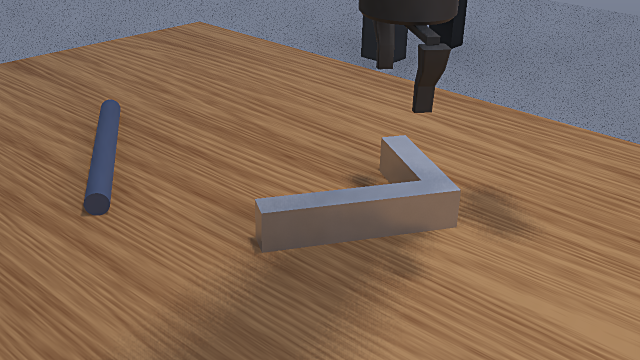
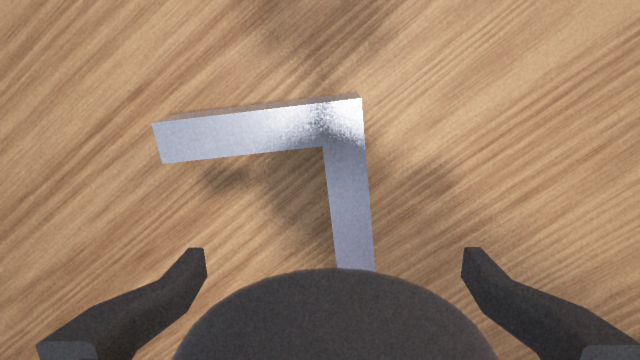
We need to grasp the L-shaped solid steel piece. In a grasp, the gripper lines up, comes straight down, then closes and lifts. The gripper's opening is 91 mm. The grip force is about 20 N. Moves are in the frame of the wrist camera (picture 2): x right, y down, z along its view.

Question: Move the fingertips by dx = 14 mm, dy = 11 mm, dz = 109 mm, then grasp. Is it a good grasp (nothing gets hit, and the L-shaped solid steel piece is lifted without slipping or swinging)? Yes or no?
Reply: No

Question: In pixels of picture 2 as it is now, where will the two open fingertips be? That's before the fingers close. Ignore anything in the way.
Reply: (278, 242) and (417, 241)

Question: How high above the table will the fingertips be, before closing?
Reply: 13 mm
